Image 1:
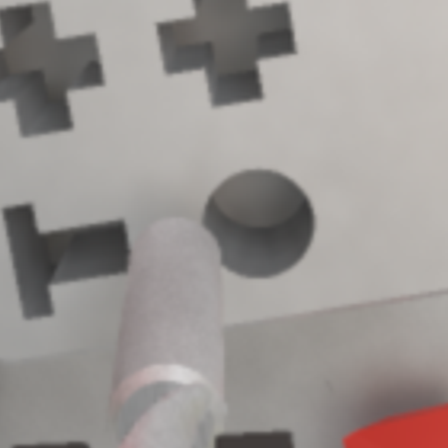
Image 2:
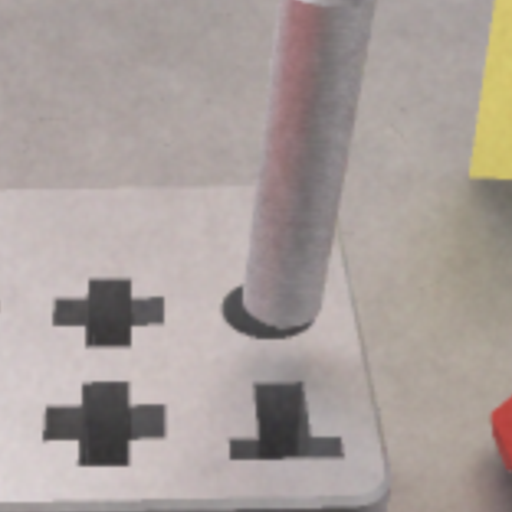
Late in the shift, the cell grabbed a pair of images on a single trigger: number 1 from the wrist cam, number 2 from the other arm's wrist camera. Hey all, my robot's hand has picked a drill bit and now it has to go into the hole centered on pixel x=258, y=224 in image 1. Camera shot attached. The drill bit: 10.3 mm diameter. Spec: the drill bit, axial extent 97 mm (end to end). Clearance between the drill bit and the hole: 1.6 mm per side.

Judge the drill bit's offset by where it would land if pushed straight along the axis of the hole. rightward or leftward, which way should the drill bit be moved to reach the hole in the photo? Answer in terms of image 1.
rightward
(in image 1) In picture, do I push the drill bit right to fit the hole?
Yes
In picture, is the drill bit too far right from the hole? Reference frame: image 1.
No
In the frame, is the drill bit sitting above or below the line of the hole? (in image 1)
Below
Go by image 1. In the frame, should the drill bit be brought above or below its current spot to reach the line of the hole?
Above
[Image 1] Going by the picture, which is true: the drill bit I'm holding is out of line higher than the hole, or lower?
lower
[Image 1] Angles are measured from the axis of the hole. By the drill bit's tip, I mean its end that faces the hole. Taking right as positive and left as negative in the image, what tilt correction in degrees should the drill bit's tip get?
2.0°
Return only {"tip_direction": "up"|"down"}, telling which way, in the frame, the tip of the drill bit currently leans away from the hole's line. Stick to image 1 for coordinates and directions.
{"tip_direction": "up"}
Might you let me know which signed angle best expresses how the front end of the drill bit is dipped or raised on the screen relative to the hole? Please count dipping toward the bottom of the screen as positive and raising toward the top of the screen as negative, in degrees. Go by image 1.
-3.6°
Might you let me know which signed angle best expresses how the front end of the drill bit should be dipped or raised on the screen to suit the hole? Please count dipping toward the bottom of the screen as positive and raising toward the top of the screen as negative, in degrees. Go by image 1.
+3.6°
